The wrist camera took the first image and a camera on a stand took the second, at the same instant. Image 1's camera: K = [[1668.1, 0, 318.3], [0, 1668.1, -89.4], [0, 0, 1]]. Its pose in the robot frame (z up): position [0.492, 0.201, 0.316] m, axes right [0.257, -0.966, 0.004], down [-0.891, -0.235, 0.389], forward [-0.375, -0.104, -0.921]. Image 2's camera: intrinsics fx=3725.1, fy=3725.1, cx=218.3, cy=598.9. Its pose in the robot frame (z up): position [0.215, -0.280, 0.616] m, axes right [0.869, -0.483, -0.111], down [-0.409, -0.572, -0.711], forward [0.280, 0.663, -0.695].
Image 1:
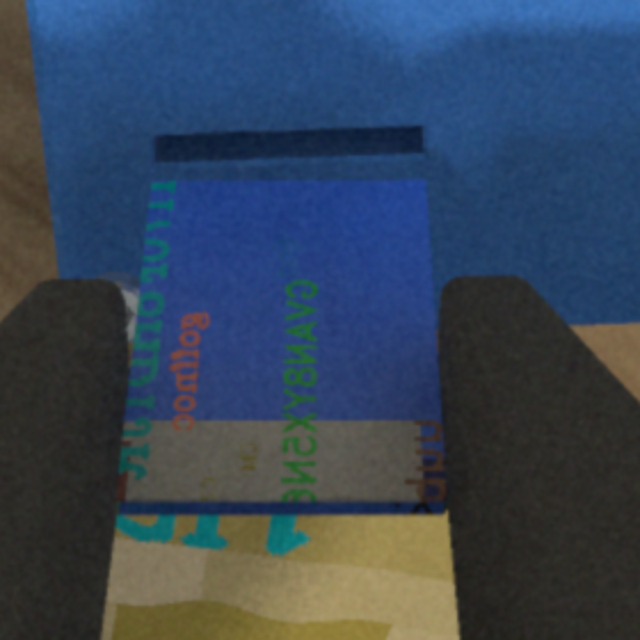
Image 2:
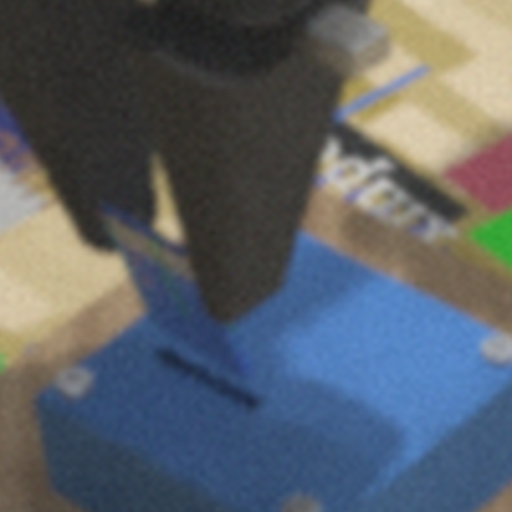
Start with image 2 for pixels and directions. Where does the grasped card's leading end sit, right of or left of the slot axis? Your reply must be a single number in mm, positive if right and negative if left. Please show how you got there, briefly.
Leading end at (203, 348), slot at (207, 377)
Gap along the axis ≈ 6.8 mm
Pushed straight in, it lands at (207, 377)
Its miss has a component of 0.2 px right
Scale that way ≈ 5.62 px/mm
Offset = 0.2 / 5.62 = 0.0 mm
Answer: 0.0
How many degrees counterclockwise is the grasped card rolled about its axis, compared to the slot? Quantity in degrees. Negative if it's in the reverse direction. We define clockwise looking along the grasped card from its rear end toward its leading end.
-2
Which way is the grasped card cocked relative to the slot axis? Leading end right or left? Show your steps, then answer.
Leading end at (203, 348)
30 mm back along its center line: (153, 240)
If it were straight, that would be at (183, 215)
The difference has a component of 33.5 px left
At about 5.86 px/mm, that's 33.5 / 5.86 = 5.7 mm
Its rear end leans asin(5.7 / 30) = 11° that way, so its leading end points right
Answer: right
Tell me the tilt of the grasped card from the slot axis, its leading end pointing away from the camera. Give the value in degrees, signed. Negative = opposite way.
8
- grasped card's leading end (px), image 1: (288, 187)
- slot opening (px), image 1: (289, 147)
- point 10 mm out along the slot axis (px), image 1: (287, 207)
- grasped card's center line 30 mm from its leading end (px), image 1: (282, 484)
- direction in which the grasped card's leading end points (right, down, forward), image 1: [0.00, -0.60, 0.80]
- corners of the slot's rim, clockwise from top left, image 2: (152, 354), (163, 346), (263, 400), (252, 409)
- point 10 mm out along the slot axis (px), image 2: (201, 334)
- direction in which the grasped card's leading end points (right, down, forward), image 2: [0.28, 0.56, 0.78]
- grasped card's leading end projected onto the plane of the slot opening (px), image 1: (289, 147)
